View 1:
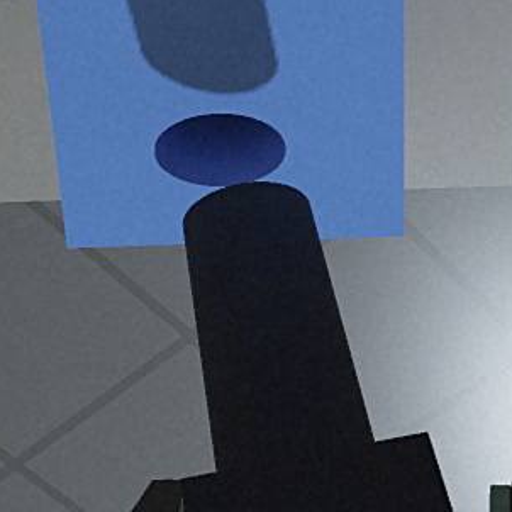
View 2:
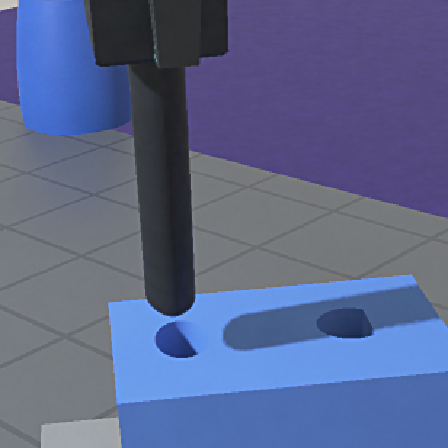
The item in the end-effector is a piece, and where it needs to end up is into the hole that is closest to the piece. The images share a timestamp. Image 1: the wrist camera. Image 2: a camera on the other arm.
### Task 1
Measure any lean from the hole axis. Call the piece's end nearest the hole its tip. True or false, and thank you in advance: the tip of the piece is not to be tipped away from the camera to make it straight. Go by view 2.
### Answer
True
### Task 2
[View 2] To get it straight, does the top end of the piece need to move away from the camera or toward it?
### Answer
Away
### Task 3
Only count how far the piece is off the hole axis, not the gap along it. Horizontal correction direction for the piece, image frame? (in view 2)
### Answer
right
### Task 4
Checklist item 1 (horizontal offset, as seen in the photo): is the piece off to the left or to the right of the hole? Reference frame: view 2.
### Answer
Left
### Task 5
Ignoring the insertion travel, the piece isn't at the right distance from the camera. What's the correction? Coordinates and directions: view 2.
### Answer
Move it farther from the camera.
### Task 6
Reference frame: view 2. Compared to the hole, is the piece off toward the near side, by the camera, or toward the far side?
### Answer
Toward the near side, 4 mm.
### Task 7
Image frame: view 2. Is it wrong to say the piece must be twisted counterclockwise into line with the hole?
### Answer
Yes
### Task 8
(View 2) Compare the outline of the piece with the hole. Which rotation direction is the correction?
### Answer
Clockwise
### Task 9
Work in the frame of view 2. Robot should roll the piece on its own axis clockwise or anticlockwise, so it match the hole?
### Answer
clockwise
